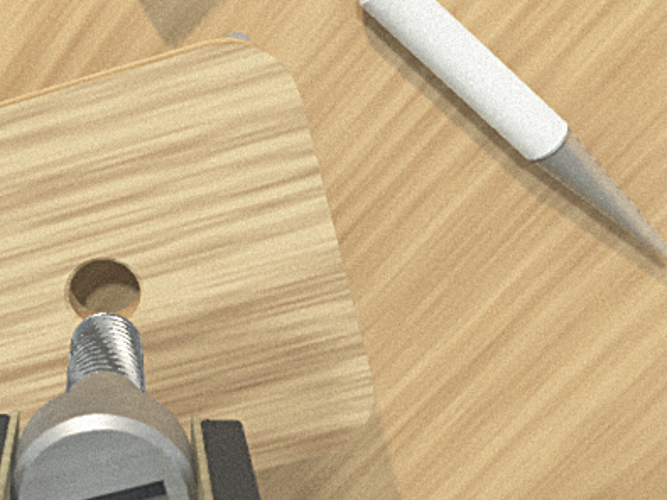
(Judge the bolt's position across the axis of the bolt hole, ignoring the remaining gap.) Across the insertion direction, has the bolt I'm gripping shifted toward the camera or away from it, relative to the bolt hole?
It has shifted away from the camera.

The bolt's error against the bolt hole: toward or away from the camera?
Away

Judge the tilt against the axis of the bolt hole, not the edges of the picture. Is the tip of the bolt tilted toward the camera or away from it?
away

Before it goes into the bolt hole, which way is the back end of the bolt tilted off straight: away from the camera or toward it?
The back end is tilted 2° toward the camera.
